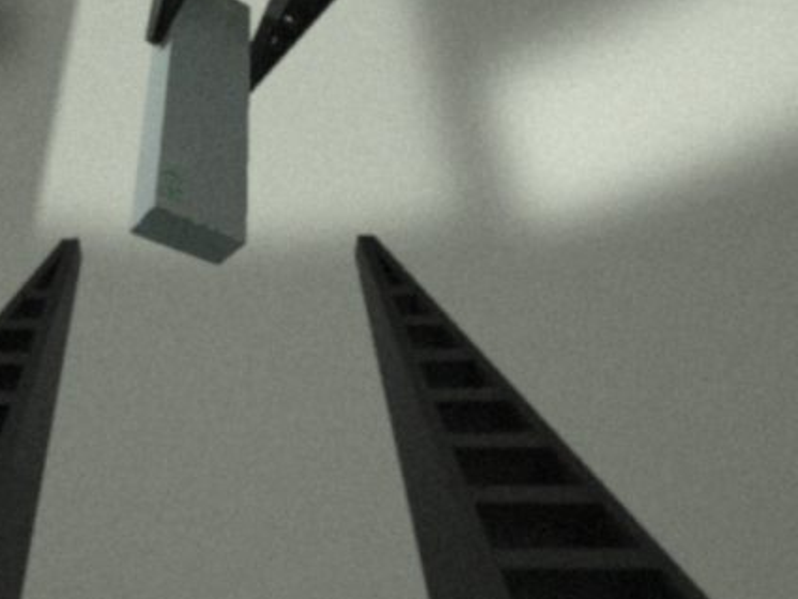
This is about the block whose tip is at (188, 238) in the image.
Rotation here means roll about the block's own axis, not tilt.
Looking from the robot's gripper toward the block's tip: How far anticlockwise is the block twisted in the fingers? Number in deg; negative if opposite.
-8.9
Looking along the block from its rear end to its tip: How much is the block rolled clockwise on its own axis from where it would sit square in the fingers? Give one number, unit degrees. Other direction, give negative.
+8.9
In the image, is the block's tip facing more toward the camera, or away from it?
toward
